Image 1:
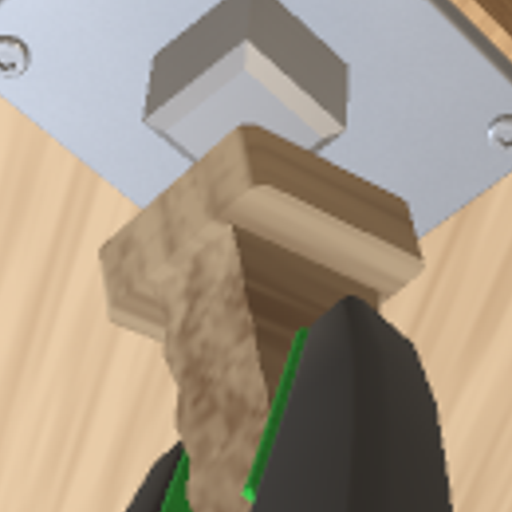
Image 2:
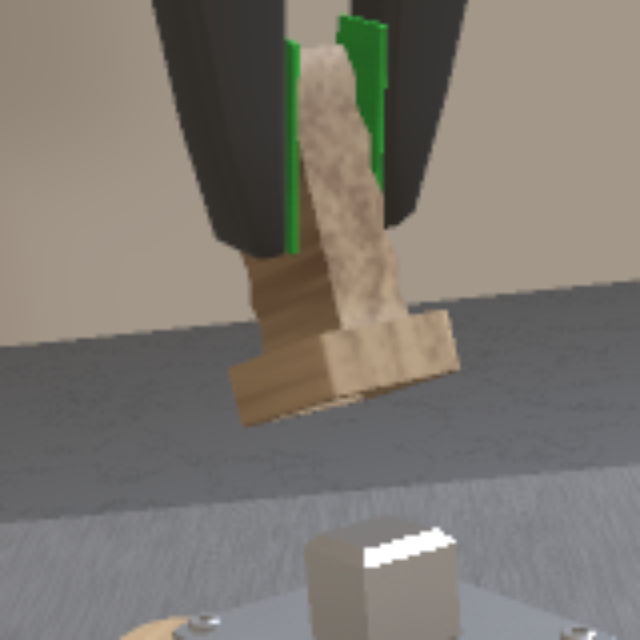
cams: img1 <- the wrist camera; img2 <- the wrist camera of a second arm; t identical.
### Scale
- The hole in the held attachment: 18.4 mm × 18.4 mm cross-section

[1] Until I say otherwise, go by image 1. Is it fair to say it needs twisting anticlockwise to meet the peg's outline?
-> No

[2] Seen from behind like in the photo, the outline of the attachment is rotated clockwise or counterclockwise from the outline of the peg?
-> counterclockwise

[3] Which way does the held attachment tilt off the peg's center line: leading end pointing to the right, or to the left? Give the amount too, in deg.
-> left, 12°

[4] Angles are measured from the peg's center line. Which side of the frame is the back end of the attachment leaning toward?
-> Right

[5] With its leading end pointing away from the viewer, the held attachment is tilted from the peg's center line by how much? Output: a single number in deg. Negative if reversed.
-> -12

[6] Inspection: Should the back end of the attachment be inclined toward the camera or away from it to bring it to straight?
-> The back end should be inclined 12° toward the camera.
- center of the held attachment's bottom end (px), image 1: (256, 227)
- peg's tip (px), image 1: (244, 135)
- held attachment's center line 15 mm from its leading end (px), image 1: (278, 332)
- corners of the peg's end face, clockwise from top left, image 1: (165, 131), (245, 69), (323, 138), (244, 198)
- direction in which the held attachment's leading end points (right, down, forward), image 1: [-0.28, -0.75, 0.60]
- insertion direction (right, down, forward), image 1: [-0.12, -0.59, 0.80]
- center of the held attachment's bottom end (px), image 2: (349, 400)
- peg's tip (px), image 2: (377, 531)
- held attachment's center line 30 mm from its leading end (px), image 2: (302, 199)
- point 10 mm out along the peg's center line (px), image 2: (372, 468)
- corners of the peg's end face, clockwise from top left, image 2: (319, 533), (388, 514), (436, 529), (365, 550)
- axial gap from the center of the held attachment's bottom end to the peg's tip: 2.11 cm
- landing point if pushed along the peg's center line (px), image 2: (360, 535)
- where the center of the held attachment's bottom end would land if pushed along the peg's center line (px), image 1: (264, 123)

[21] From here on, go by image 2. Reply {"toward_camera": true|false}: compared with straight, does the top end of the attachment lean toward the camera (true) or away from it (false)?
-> {"toward_camera": false}

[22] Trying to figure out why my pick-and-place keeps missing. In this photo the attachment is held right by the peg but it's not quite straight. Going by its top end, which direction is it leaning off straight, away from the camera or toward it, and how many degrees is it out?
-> Away from the camera, 15°
